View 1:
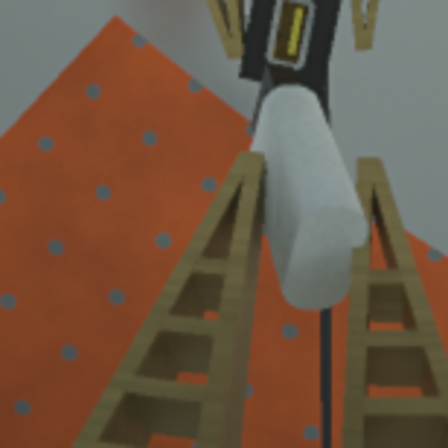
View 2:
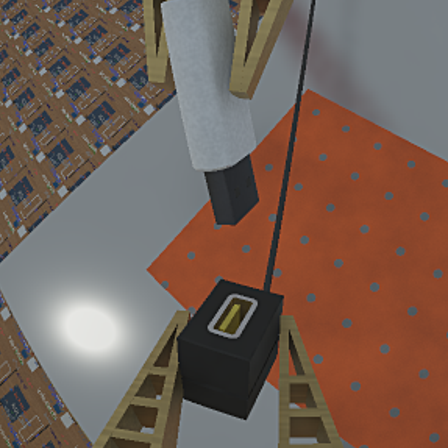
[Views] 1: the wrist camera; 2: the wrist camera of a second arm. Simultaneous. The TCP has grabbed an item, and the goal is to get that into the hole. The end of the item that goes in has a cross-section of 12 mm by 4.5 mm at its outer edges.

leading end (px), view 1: (271, 95)
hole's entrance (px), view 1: (290, 32)
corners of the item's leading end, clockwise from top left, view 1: (266, 61), (293, 65), (277, 127), (250, 123)
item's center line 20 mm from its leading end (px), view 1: (291, 159)
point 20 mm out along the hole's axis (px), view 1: (276, 70)
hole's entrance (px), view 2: (233, 315)
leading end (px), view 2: (239, 213)
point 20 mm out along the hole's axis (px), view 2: (236, 245)
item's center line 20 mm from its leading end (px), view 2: (218, 119)
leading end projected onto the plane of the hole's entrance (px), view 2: (234, 310)
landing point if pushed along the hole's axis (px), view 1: (290, 39)

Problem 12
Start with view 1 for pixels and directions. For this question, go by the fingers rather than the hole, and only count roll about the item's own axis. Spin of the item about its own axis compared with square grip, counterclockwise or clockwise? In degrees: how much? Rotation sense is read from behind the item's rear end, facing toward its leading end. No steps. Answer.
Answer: clockwise, 14°

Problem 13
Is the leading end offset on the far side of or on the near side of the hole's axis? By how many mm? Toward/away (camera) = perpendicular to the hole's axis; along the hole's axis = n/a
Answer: far side, 1.5 mm

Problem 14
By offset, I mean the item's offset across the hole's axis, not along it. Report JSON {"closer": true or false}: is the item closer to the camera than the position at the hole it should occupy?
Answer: {"closer": false}

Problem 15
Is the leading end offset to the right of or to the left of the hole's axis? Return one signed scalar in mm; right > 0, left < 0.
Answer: 0.6

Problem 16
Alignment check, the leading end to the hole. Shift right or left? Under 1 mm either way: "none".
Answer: none

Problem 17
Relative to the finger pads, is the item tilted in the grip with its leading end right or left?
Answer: left
